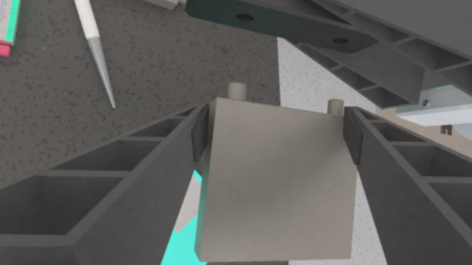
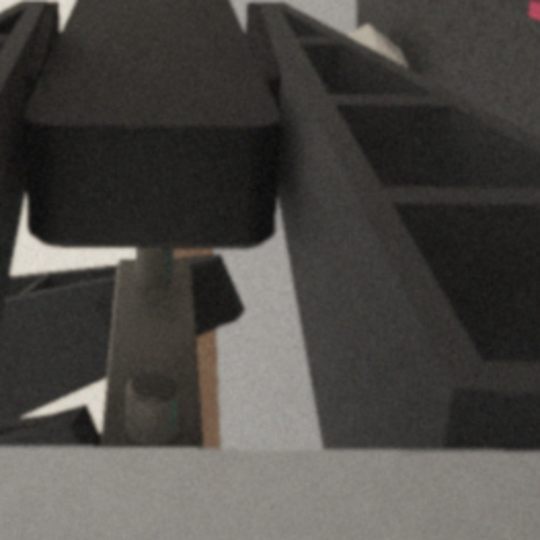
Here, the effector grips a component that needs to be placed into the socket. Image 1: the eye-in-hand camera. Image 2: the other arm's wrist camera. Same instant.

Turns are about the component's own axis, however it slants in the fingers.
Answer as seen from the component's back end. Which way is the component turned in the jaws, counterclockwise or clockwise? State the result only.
Clockwise
